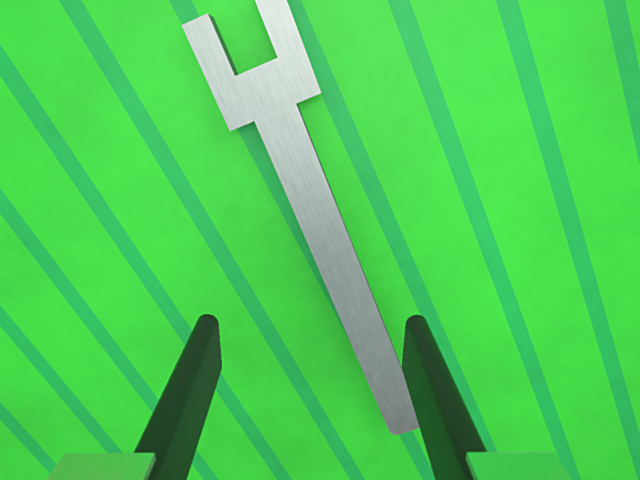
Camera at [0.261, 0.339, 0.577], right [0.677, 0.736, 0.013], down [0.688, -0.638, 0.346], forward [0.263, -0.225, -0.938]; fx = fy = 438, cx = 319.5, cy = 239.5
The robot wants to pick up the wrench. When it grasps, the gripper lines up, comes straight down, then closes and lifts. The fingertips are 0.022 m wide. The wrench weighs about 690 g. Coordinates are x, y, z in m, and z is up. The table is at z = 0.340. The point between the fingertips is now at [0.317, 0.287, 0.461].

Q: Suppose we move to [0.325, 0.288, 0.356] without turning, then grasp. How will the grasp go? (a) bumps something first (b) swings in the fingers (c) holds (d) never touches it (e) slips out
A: d

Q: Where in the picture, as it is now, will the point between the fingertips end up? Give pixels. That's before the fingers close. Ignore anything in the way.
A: [326, 240]

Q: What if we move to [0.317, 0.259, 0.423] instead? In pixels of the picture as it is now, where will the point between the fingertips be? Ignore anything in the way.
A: [262, 329]

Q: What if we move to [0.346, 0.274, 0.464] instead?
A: [345, 428]

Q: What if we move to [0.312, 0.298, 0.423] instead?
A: [327, 261]

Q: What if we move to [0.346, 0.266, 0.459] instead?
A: [328, 428]
